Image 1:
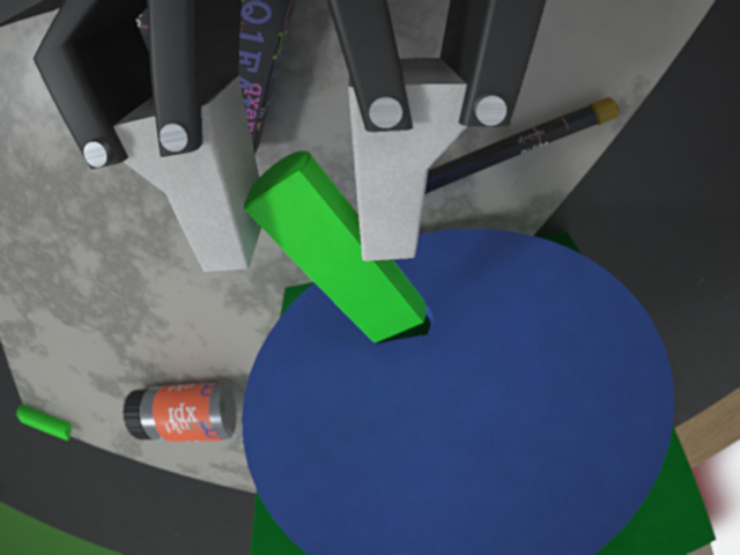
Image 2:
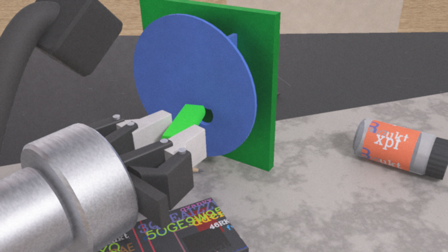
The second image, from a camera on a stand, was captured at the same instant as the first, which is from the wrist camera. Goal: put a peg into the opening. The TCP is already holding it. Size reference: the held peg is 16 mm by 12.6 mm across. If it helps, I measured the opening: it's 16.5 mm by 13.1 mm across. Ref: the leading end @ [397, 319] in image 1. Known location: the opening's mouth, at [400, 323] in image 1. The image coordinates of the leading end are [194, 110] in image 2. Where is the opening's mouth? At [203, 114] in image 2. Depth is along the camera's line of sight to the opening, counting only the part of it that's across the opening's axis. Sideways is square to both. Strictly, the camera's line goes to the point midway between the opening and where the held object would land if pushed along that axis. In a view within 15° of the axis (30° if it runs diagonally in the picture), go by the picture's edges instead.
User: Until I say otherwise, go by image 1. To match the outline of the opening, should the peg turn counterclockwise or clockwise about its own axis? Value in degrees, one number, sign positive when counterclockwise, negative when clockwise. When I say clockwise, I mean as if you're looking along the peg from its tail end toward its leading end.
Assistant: 0

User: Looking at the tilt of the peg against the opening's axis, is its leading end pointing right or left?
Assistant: right

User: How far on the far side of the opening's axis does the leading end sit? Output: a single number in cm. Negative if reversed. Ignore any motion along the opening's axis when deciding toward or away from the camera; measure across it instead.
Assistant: -0.72

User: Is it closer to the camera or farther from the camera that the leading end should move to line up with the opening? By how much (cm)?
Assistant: 0.72 cm farther

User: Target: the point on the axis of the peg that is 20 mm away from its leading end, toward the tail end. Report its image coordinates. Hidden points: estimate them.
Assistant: [352, 268]

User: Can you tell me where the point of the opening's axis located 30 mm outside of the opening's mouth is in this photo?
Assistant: [378, 235]

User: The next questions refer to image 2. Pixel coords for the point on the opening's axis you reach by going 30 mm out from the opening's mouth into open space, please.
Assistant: [178, 131]

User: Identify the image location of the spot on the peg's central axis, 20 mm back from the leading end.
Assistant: [186, 123]

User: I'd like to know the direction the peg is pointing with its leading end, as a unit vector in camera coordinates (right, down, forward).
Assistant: [0.23, -0.47, 0.85]

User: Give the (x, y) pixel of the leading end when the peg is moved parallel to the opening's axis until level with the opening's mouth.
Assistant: [202, 105]

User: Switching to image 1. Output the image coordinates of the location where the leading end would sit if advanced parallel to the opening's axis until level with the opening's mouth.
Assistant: [403, 343]
